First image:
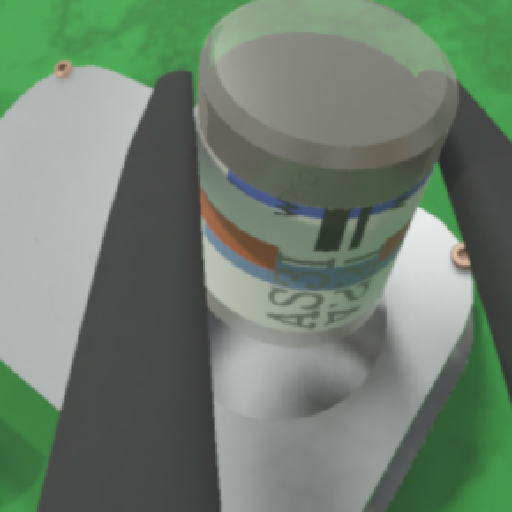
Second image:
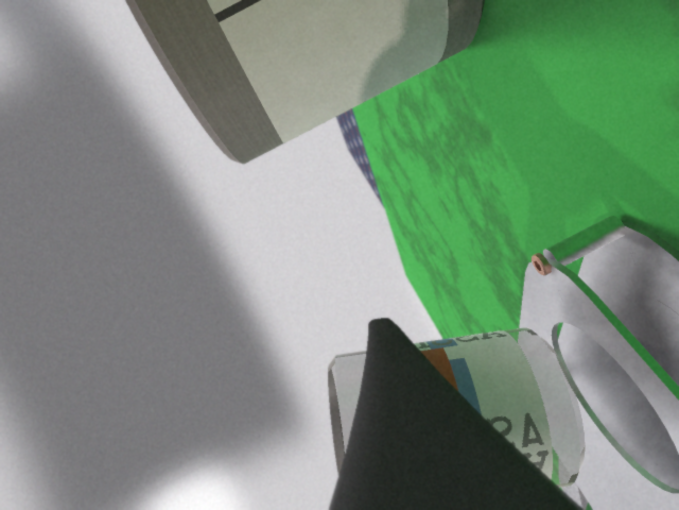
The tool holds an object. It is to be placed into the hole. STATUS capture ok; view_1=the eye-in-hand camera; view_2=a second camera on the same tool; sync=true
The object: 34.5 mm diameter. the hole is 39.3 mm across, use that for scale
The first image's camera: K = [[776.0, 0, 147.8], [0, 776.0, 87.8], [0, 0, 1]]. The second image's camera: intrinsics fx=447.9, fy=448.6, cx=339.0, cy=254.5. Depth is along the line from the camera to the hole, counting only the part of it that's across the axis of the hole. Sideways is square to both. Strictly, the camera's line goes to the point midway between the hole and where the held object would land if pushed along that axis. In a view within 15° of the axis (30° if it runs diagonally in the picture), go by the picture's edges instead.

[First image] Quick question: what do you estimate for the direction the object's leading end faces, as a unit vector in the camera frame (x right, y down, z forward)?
[0.00, 0.71, 0.70]
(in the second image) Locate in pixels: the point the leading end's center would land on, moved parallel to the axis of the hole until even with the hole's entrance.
(591, 380)
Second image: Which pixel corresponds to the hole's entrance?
(608, 401)
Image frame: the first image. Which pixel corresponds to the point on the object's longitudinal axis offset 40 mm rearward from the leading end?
(318, 106)
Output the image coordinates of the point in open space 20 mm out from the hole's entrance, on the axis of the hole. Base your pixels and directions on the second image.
(527, 442)
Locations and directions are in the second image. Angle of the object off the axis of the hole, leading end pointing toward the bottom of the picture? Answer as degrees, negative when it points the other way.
16.5
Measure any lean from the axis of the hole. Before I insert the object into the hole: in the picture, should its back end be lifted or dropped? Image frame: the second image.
Dropped
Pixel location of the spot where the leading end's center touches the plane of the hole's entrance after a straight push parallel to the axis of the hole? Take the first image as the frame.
(294, 288)
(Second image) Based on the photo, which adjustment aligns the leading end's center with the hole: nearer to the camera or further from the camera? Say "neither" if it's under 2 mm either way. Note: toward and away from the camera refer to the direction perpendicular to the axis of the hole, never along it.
neither
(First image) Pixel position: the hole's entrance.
(277, 311)
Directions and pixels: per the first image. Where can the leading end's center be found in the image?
(283, 262)
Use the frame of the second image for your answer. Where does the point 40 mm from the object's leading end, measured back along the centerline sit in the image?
(376, 425)
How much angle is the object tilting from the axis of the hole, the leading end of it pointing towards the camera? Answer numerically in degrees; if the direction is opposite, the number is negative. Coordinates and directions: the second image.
-8.9
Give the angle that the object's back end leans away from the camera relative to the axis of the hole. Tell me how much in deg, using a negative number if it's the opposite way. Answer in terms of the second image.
-8.9
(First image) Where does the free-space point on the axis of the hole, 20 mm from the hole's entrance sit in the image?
(254, 262)
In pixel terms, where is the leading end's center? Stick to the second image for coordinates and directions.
(548, 401)
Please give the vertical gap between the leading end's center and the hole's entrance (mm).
11.0 mm
